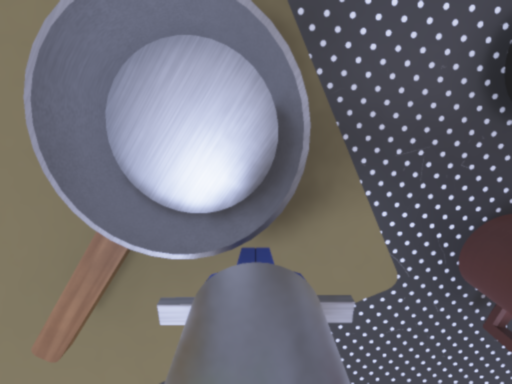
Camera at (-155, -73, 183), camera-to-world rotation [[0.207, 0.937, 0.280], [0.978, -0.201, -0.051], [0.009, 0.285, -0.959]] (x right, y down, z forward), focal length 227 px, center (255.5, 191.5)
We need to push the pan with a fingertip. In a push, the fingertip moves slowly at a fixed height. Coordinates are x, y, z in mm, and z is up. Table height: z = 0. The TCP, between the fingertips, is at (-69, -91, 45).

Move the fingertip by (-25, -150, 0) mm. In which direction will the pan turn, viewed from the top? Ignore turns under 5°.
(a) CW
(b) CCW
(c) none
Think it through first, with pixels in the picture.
The push goes from (255, 257) to (38, 266).
In the picture, it goes mostly left.
The center of mass is at (181, 144). Projected to the push's height, it's at (168, 148).
The push's line passes below the center of mass.
Pushing left, below the center of mass, turns it clockwise.
Answer: a

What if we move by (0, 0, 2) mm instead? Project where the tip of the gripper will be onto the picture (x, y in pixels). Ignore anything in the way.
(255, 259)

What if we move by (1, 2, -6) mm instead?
(257, 253)
